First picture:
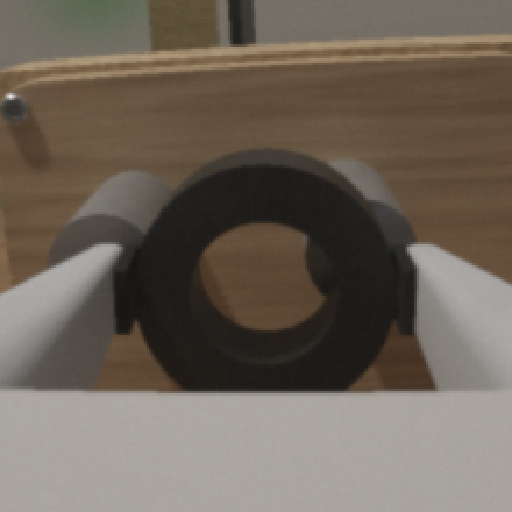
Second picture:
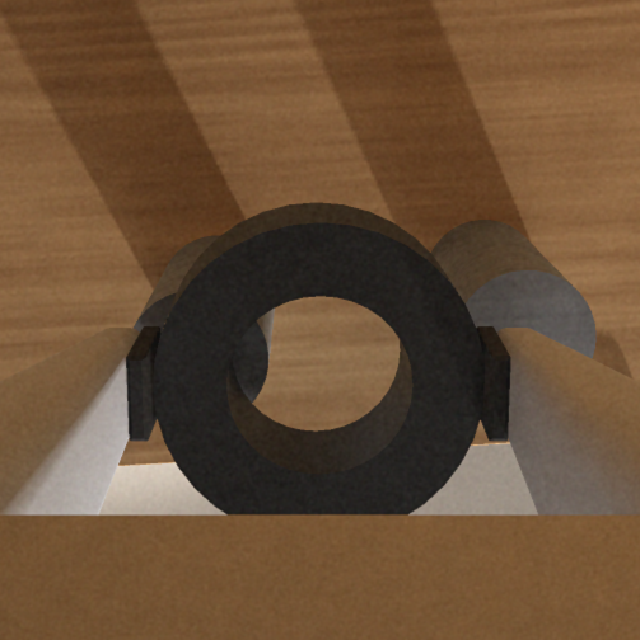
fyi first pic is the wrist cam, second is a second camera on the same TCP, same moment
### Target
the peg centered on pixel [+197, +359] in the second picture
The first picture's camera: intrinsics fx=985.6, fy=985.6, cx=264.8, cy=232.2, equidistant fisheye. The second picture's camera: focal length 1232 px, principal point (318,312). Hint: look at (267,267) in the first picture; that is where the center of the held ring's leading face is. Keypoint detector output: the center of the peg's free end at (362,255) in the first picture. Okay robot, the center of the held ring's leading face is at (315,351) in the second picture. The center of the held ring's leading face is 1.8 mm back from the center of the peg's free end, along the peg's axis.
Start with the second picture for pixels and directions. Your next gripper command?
Move the held ring 15 mm left and 4 mm to the far side. Then slide it straight on.
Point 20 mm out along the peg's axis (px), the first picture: (373,290)
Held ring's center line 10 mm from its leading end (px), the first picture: (265,284)
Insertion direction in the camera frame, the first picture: [0.01, -0.24, 0.97]
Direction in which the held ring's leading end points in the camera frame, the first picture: [0.03, -0.23, 0.97]
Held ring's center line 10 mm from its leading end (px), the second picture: (318,372)
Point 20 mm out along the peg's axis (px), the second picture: (183,405)
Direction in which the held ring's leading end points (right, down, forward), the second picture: [-0.03, -0.24, 0.97]
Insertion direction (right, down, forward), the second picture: [-0.01, -0.24, 0.97]
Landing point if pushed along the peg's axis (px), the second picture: (315,347)
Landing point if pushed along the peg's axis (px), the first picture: (267,264)
